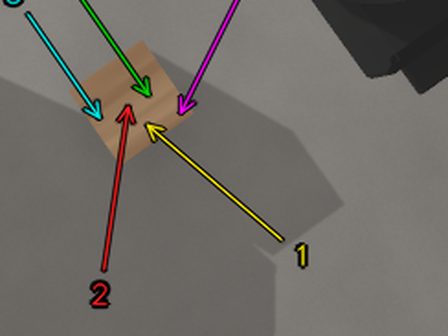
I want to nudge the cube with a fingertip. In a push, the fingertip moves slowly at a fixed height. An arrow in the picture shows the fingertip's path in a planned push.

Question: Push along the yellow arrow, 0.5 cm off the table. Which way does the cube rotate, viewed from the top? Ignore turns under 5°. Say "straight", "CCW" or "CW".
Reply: straight
